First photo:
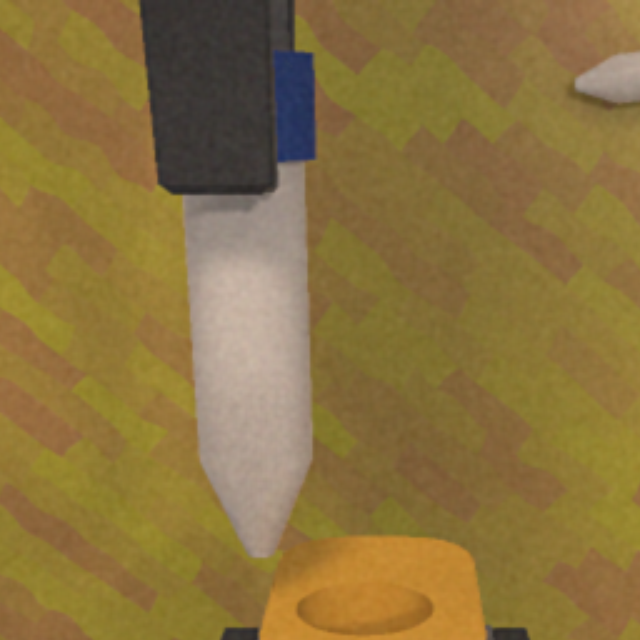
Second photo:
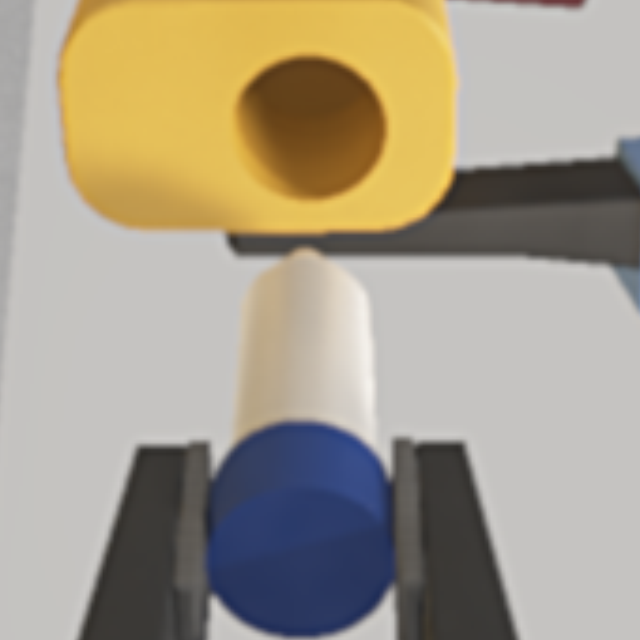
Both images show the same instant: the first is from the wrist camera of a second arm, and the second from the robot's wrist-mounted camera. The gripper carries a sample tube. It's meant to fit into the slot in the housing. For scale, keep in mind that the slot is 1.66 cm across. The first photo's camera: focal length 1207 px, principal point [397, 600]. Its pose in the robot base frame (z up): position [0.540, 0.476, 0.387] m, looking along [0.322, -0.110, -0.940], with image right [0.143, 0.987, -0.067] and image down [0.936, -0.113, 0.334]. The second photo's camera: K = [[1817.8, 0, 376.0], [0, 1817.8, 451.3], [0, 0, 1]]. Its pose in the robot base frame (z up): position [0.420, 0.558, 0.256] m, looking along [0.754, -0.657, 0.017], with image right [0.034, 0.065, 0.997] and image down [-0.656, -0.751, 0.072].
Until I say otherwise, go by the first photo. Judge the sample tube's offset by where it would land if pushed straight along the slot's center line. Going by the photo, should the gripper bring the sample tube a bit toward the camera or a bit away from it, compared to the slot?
A bit toward the camera, 1.5 mm.
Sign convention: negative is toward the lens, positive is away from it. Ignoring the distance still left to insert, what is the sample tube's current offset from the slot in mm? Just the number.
1.5
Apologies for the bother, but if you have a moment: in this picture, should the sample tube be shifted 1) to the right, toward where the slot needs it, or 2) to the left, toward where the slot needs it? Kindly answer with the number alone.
1
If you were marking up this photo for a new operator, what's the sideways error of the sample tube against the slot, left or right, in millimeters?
Left, 12.2 mm
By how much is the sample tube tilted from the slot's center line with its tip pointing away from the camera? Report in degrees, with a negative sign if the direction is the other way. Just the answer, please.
0
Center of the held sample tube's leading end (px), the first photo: [261, 552]
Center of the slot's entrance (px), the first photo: [365, 607]
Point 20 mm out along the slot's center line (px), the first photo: [363, 446]
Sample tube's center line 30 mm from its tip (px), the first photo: [248, 295]
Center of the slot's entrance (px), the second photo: [309, 129]
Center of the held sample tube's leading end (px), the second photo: [305, 263]
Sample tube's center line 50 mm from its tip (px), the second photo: [301, 536]
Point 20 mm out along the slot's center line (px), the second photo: [308, 211]
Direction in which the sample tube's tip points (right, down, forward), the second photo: [-0.03, -0.54, 0.84]
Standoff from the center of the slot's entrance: 6.8 mm
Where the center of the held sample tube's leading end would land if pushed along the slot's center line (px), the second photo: [306, 234]
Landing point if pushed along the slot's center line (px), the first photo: [263, 605]
